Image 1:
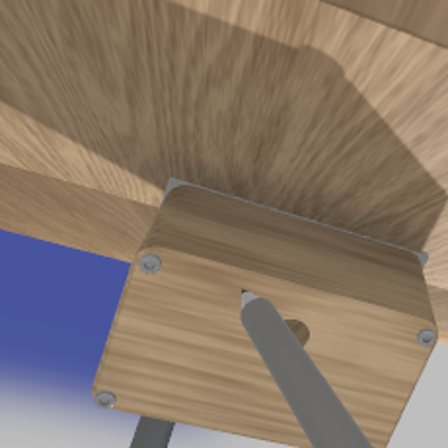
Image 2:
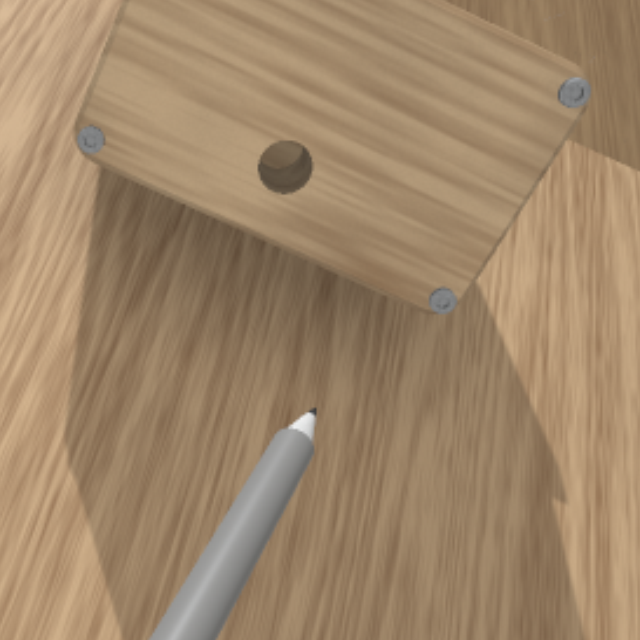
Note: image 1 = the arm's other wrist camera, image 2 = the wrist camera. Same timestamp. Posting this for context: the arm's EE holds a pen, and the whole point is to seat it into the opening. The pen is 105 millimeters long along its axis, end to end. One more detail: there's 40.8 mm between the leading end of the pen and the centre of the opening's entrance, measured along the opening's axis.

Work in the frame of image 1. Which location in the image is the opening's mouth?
[290, 335]
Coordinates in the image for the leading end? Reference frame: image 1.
[242, 290]
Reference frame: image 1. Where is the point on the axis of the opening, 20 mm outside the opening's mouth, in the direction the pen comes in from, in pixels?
[287, 372]
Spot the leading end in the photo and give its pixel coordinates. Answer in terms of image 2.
[314, 409]
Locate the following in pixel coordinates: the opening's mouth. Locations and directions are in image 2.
[285, 167]
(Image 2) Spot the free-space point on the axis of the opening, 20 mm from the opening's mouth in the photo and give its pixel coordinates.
[290, 185]
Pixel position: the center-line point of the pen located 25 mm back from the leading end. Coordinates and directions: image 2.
[277, 474]
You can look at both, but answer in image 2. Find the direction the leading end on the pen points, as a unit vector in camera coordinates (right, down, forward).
[0.45, -0.42, 0.79]
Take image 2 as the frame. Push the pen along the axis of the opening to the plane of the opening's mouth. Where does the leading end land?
[301, 336]
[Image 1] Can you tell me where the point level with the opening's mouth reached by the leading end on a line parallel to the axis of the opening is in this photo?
[256, 222]
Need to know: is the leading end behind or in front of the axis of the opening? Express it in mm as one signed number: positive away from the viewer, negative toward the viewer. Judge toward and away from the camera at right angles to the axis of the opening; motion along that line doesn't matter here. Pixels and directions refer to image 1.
-41.3
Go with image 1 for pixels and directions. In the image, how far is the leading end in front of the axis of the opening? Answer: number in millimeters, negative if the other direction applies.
41.3
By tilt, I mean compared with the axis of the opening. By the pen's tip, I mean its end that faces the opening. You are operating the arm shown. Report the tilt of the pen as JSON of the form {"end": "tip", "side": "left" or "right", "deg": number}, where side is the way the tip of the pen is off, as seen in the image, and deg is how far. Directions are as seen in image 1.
{"end": "tip", "side": "left", "deg": 19}
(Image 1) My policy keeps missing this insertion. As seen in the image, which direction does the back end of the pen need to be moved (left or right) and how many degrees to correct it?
Left, 19 degrees
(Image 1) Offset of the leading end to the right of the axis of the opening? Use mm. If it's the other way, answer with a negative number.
-15.4
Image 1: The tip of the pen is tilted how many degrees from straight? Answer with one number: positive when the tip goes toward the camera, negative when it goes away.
-10°
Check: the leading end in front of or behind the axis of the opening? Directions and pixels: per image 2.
behind
